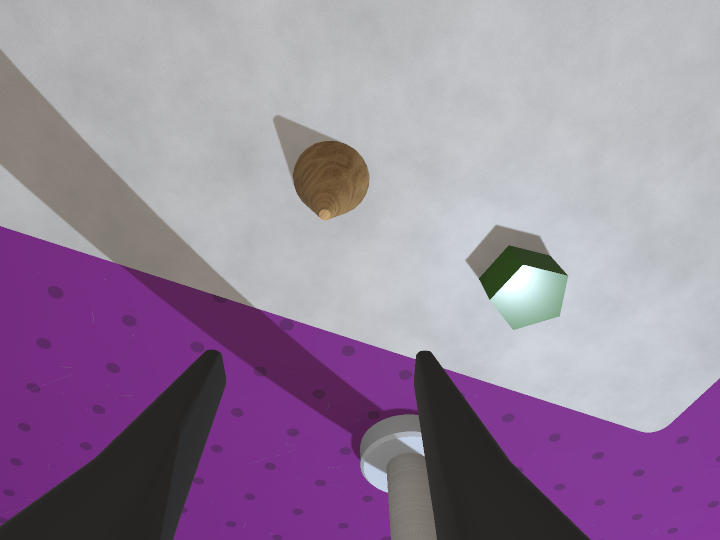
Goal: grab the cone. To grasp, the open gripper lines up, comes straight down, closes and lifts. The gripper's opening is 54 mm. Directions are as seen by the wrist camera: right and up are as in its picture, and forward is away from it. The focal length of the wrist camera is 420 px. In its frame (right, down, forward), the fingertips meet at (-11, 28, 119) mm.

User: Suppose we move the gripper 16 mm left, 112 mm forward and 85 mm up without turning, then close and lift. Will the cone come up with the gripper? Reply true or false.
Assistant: false

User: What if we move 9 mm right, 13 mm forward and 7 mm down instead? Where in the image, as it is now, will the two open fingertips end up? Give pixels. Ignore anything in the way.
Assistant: (266, 379) and (438, 380)

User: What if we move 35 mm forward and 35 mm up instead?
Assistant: (255, 249) and (402, 250)

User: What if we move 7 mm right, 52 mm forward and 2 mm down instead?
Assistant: (281, 343) and (414, 343)

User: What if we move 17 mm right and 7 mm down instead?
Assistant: (284, 390) and (474, 390)
